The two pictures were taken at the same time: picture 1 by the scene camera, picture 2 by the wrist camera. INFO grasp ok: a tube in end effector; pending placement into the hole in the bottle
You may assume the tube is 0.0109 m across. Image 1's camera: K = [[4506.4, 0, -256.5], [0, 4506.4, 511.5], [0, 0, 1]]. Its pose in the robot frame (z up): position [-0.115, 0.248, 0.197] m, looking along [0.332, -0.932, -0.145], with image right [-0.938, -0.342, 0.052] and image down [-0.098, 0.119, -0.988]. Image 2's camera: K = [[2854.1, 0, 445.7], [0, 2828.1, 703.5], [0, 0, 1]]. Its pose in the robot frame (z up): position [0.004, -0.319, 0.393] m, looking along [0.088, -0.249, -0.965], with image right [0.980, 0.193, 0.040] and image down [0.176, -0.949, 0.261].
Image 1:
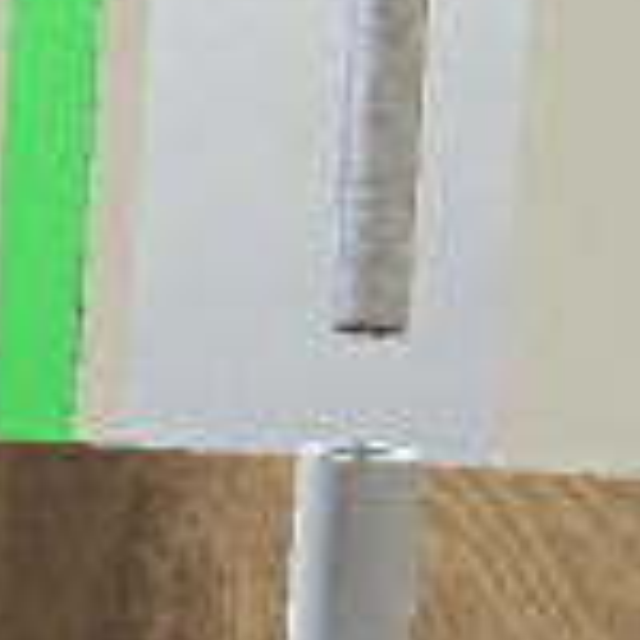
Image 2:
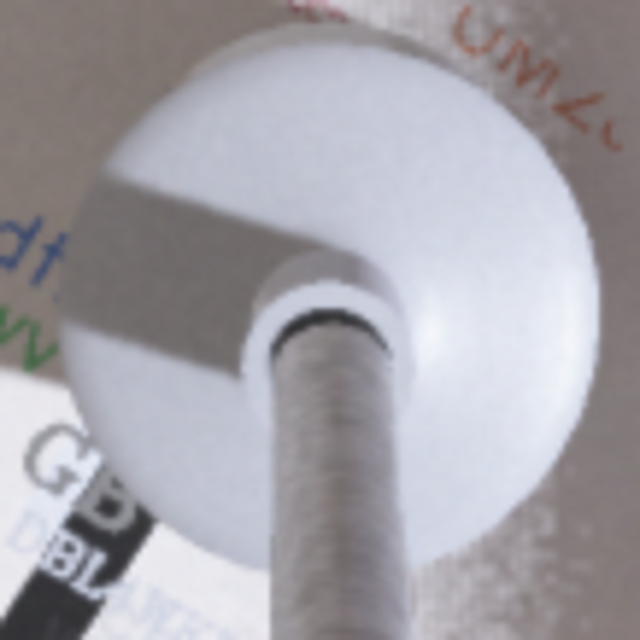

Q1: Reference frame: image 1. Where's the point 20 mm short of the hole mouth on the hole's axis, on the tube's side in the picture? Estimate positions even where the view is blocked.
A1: [371, 306]
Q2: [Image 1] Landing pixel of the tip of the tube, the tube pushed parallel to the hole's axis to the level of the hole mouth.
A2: [359, 452]
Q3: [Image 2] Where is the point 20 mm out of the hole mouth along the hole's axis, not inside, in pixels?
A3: [329, 402]
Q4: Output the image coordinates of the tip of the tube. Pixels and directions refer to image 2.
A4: [332, 378]
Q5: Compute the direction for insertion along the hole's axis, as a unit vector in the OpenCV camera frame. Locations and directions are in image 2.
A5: [-0.04, -0.26, 0.96]
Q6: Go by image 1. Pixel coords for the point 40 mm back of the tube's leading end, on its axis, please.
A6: [385, 44]
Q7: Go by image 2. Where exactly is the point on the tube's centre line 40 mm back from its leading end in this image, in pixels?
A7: [341, 596]
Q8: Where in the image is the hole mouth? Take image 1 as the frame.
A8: [361, 451]
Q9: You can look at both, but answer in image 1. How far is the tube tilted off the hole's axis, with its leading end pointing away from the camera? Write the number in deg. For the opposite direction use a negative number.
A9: -17
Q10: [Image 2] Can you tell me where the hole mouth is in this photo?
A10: [329, 369]
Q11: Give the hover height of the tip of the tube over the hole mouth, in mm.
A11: 17 mm
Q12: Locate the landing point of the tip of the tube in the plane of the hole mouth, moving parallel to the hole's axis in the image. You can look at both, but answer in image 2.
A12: [332, 352]
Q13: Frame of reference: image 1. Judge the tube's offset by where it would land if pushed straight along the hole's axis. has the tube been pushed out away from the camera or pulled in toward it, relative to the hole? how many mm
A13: pulled in toward the camera, 2 mm
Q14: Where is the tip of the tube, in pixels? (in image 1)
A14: [367, 329]
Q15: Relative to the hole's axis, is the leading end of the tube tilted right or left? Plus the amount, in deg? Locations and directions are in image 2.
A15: Left, 1°
